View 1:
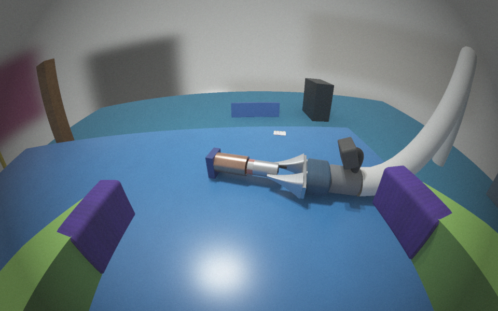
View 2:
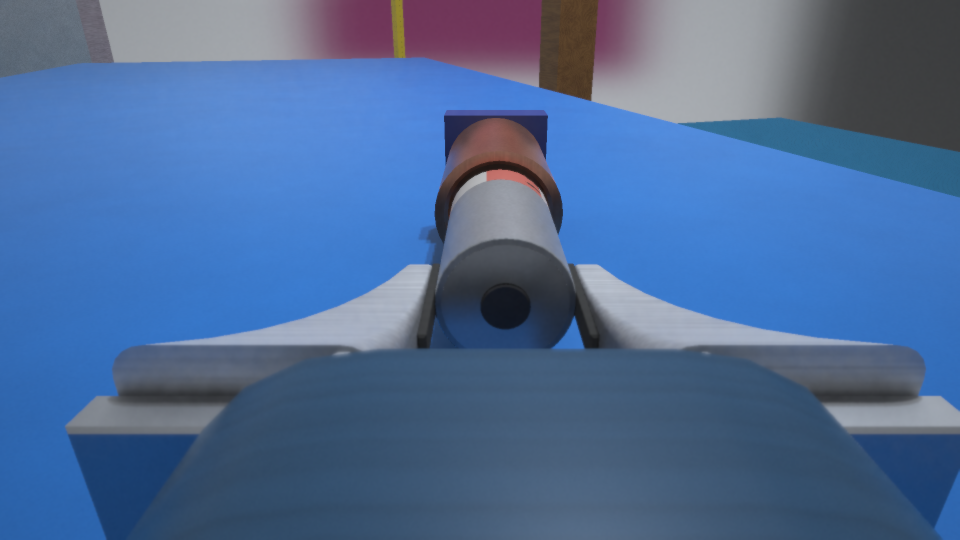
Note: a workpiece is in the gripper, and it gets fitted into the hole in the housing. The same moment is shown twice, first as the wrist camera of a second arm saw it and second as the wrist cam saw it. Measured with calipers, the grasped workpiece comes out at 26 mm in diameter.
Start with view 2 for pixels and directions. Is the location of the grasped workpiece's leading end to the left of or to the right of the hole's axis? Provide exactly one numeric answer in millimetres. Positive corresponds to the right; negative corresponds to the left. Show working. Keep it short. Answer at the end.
Tip at [499, 217], hole at [498, 215]
Gap along the axis ≈ 2.1 mm
Pushed straight in, it lands at [499, 215]
Its miss has a component of 0.6 px to the right
Scale that way ≈ 3.75 px/mm
Offset = 0.6 / 3.75 = 0.2 mm
Answer: 0.2
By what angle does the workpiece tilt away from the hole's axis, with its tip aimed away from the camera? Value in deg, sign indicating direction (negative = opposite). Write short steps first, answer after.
Tip at [499, 217]
50 mm back along its center line: [505, 304]
If it were straight, that would be at [505, 304]
The difference has a component of 0.0 px nearer to the camera
At about 4.9 px/mm, that's 0.0 / 4.9 = 0.0 mm
Its back end leans asin(0.0 / 50) = 0° that way
Answer: 0
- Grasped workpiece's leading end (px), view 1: [248, 166]
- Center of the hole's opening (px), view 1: [247, 166]
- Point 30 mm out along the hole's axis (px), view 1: [264, 168]
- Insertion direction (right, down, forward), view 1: [-0.97, -0.13, 0.21]
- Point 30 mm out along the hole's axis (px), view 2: [501, 258]
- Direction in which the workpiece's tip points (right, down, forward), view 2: [0.00, -0.40, 0.92]
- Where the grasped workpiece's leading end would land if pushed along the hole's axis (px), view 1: [247, 166]
